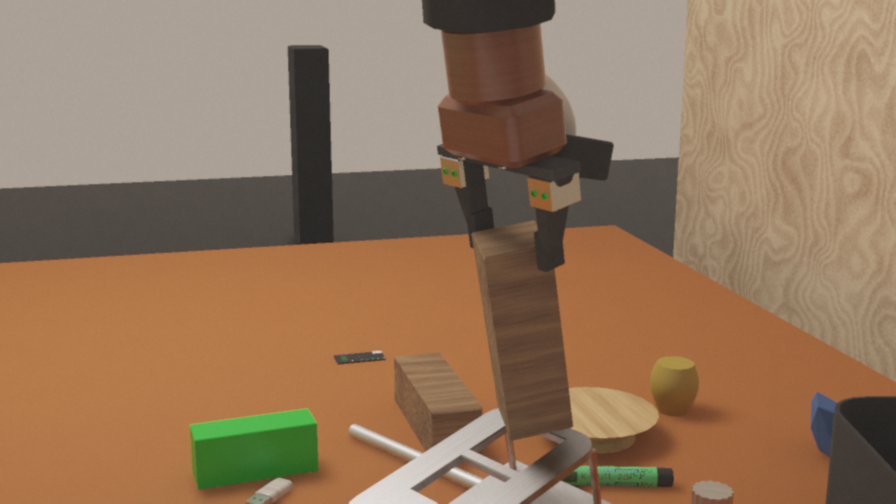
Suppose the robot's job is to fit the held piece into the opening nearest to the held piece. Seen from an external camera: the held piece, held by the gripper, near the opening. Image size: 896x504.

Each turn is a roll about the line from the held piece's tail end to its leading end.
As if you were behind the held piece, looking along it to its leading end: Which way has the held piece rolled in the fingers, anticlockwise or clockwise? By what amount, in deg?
30 deg clockwise

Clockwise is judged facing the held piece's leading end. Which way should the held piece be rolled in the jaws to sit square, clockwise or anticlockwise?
clockwise

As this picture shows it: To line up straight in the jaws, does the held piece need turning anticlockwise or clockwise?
anticlockwise

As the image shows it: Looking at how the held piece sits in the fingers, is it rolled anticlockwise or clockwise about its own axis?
clockwise
